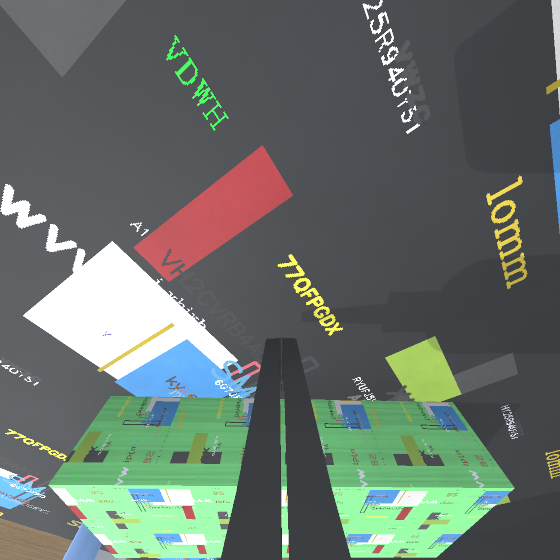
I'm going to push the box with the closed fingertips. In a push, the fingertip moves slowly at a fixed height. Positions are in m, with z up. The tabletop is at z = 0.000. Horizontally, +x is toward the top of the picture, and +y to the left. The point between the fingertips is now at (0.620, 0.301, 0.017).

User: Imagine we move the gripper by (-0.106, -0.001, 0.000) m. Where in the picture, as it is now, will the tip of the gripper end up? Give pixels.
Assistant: (281, 467)

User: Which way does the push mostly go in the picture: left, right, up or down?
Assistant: down

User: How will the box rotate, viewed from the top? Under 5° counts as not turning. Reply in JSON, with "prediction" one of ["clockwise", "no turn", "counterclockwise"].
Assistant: {"prediction": "no turn"}

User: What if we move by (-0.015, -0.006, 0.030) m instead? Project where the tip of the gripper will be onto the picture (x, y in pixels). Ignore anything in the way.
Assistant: (298, 437)
